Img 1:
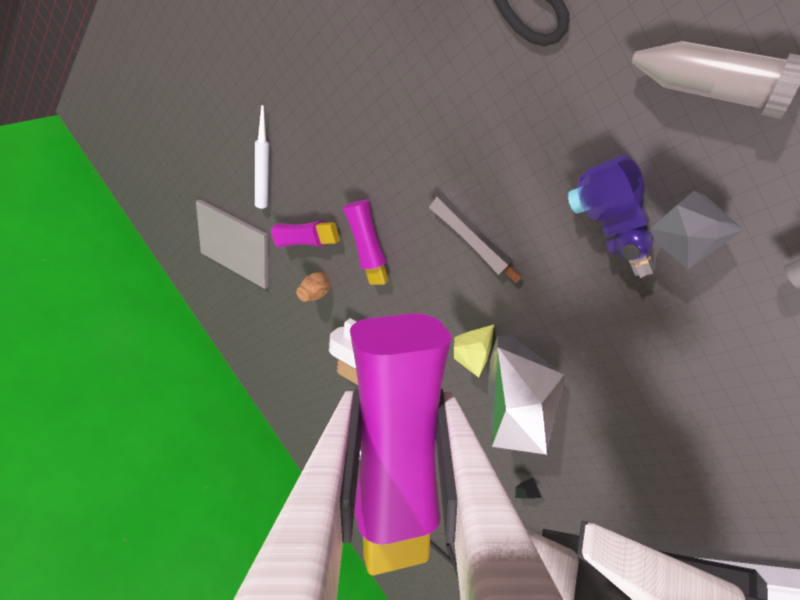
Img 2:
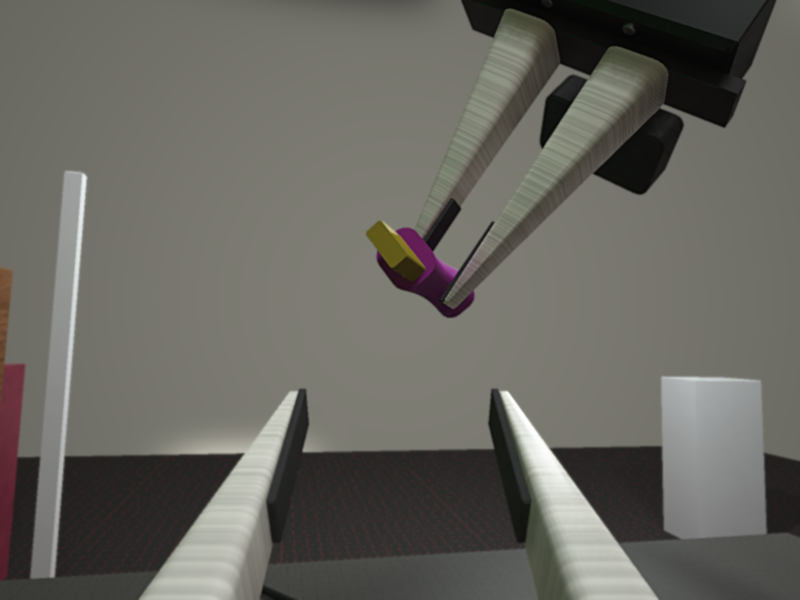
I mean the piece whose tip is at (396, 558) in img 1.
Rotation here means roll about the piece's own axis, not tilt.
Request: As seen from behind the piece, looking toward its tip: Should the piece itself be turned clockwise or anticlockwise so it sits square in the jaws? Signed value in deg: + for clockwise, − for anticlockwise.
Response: 16
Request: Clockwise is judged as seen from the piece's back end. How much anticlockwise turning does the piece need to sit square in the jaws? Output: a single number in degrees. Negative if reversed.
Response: -16
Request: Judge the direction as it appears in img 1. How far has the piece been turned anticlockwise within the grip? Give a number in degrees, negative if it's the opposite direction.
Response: 16
